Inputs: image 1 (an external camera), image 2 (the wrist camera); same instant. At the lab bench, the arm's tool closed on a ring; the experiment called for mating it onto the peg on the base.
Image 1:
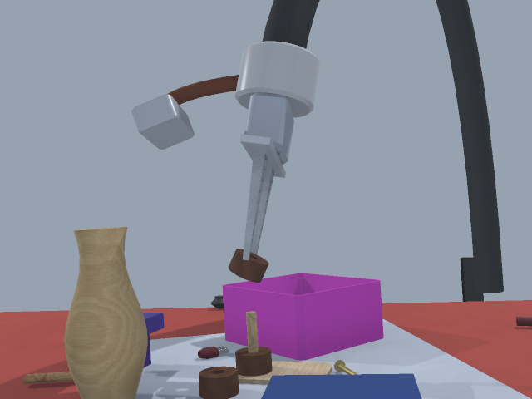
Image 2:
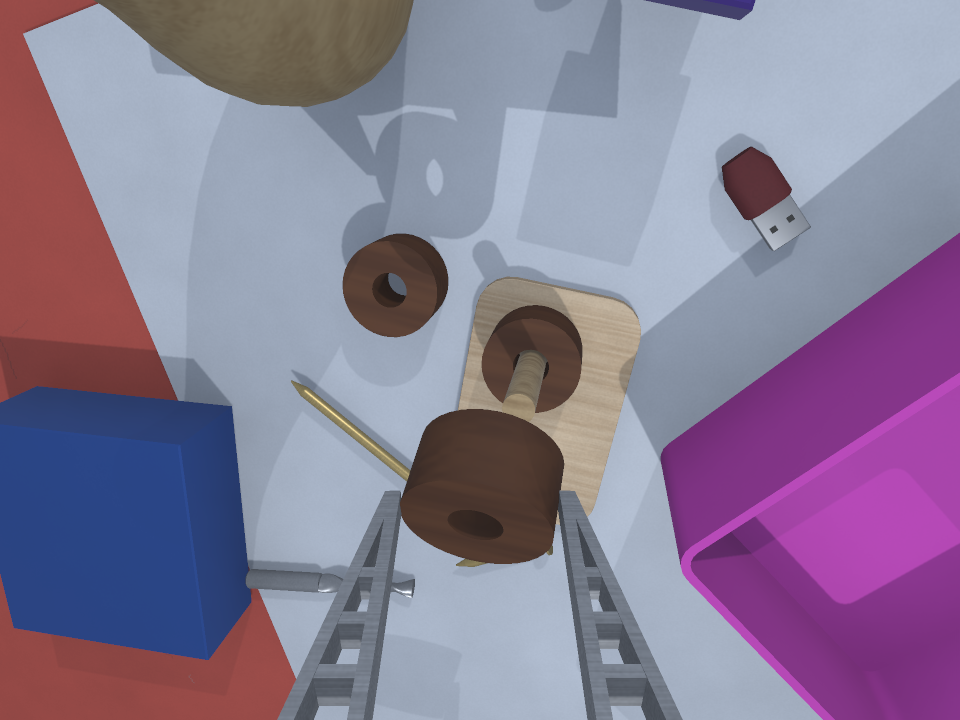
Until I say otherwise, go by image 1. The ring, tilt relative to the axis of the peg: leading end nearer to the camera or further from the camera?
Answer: Further

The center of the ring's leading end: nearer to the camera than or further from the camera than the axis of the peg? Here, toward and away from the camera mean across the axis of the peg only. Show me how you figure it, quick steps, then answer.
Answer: Image 1: leading end at x=244, y=274, peg at x=251, y=312
Image 2: leading end at x=492, y=454, peg at x=518, y=409
Let g be the gap along the axis, d the offset away from image 1's camera, and s the offset to the right in image 1
s ≈ -3.7 mm
In image 1 it looks 32.3 mm out along the axis: 0.98 g + 0.18 d = 32.3
In image 2 it looks -2.8 mm across the axis (right is positive): 0.92 d + 0.39 s = -2.8
Solving: g = 33.2 mm, d = -1.5 mm
=> Nearer

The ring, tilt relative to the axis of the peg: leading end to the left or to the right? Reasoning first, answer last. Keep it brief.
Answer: Leading end at x=244, y=274
10 mm back along its center line: x=249, y=264
If it were straight, that would be at x=243, y=262
The difference has a component of 5.2 px to the right
At about 1.16 px/mm, that's 5.2 / 1.16 = 4.5 mm
Its back end leans asin(4.5 / 10) = 27° that way, so its leading end points to the left
=> Left
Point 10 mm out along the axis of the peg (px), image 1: x=250, y=300
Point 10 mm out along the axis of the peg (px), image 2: x=514, y=425
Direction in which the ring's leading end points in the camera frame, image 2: [0.21, -0.72, 0.67]
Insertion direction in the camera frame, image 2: [0.17, -0.32, 0.93]
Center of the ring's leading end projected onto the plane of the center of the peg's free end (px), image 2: x=511, y=396
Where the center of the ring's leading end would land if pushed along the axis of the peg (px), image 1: x=246, y=312
